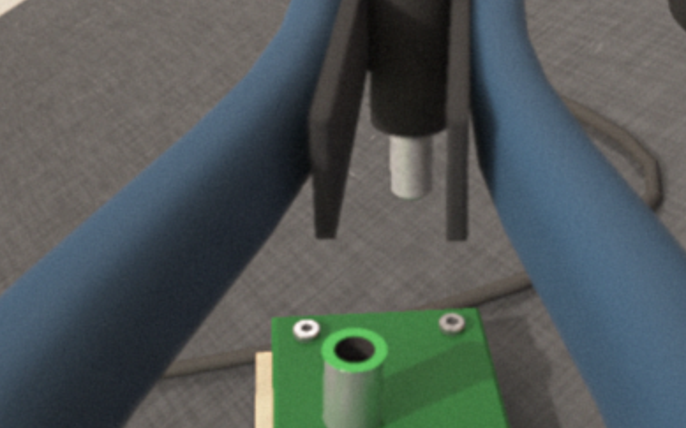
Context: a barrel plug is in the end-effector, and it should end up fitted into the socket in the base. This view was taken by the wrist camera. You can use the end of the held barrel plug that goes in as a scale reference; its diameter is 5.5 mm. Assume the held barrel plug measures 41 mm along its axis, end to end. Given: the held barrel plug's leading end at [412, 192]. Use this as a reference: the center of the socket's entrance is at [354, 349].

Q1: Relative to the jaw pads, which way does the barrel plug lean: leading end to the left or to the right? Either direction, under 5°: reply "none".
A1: none
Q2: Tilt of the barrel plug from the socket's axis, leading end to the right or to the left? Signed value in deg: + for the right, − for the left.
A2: 3
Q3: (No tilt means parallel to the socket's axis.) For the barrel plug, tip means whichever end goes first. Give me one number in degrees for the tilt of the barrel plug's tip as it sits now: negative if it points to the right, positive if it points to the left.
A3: -3°
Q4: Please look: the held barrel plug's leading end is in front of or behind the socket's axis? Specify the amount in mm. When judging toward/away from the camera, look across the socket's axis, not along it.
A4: 3.7 mm in front
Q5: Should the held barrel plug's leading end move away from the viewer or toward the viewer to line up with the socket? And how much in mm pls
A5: 3.7 mm away
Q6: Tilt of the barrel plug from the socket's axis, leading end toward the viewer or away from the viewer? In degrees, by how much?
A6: 1° toward
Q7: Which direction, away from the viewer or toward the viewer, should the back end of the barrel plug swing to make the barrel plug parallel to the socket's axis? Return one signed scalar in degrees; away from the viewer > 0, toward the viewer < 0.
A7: -1
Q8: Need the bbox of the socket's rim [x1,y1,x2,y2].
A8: [333, 335, 375, 364]
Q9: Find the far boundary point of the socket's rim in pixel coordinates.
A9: [355, 335]
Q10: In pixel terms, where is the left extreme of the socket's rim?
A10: [333, 349]
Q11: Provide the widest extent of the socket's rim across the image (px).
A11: 42
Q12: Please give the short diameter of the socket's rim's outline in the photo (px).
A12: 28
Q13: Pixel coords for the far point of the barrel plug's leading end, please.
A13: [412, 184]
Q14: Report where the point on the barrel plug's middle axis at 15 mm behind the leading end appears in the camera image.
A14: [411, 89]
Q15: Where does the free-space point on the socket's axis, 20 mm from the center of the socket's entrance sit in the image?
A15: [358, 231]
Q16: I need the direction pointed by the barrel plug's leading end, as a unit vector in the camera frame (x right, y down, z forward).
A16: [0.00, 0.93, 0.36]
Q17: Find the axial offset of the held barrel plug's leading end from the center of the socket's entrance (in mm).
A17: 28.9
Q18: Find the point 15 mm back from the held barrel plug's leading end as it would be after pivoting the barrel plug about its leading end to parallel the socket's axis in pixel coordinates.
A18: [417, 90]
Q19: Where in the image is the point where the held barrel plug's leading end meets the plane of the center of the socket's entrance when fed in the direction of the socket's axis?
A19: [403, 368]
